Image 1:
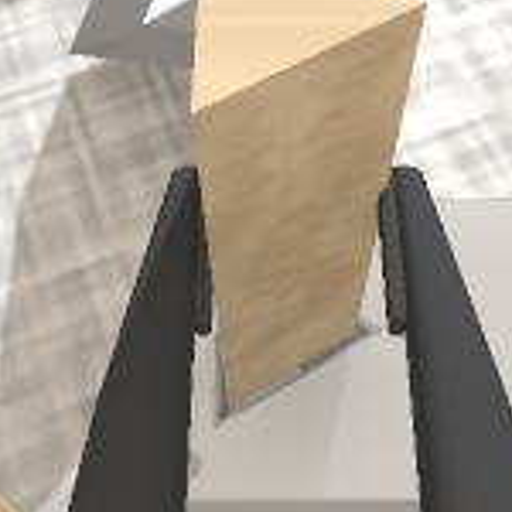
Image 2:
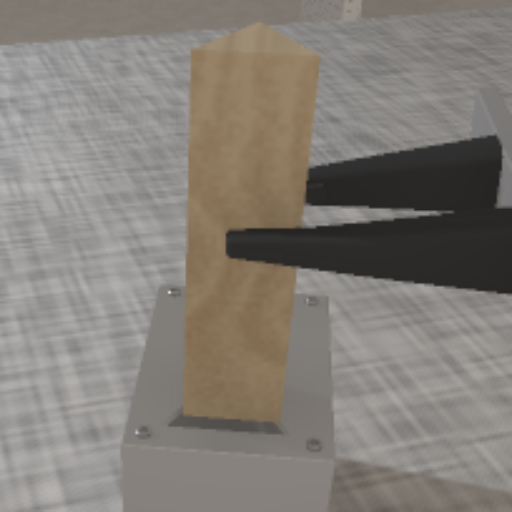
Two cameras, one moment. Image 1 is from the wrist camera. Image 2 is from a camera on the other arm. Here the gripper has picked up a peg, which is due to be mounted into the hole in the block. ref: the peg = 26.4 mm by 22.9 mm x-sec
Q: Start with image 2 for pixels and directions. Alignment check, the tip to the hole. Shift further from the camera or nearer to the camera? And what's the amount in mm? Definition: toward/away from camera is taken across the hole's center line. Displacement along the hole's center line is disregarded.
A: 0.1 mm further
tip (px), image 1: (272, 333)
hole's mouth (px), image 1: (272, 329)
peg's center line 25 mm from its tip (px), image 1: (272, 279)
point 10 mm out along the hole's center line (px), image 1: (272, 309)
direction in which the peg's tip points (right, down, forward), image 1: [0.00, 0.57, 0.82]
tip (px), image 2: (232, 402)
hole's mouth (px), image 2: (227, 407)
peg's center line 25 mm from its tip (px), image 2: (238, 325)
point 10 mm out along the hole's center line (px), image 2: (229, 378)
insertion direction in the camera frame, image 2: [-0.01, 0.77, 0.64]
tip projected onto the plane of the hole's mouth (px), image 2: (232, 407)
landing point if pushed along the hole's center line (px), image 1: (272, 336)
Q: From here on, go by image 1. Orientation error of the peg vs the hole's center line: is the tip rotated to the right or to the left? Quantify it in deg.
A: 0°
